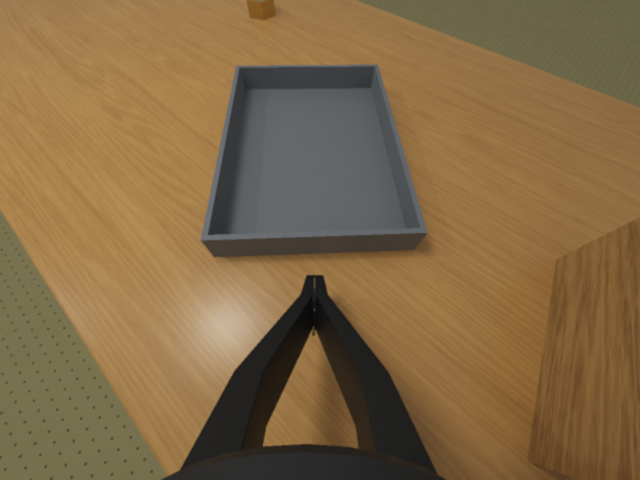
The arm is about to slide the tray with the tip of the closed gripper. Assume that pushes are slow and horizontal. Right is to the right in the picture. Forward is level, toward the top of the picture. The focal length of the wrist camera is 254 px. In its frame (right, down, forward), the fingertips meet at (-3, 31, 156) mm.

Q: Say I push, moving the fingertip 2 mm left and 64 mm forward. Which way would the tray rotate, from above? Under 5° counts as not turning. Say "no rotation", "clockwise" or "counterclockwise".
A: no rotation
